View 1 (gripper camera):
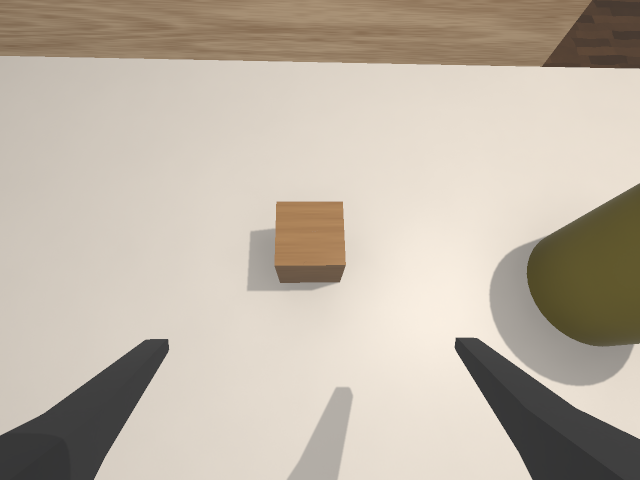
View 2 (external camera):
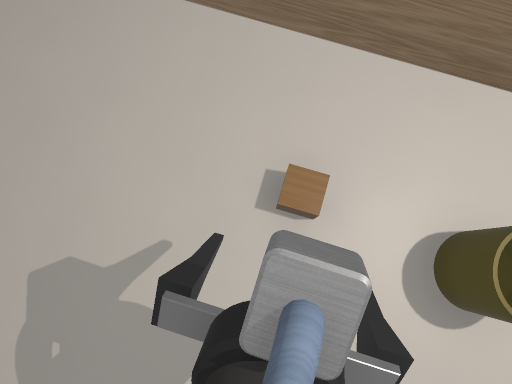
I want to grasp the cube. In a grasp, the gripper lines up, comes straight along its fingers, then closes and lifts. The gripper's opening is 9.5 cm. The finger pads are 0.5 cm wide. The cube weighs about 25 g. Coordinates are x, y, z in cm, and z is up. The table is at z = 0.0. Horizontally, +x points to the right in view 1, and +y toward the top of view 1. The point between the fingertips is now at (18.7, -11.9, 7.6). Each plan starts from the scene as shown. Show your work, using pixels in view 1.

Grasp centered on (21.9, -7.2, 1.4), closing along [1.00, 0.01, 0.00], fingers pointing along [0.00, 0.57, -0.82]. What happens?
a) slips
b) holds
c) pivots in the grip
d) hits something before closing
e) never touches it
Open fingertips: (285, 262) and (457, 263)
Their height above the table: 1.4 cm
Way in: a finger hits the cube at (275, 269).
Answer: d

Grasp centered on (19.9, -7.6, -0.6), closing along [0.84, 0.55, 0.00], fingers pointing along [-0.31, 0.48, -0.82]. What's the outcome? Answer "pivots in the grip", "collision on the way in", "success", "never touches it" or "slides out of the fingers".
Open fingertips: (262, 321) and (394, 238)
Their height above the table: -0.6 cm
Way in: a finger hits the table at (402, 242).
Answer: collision on the way in
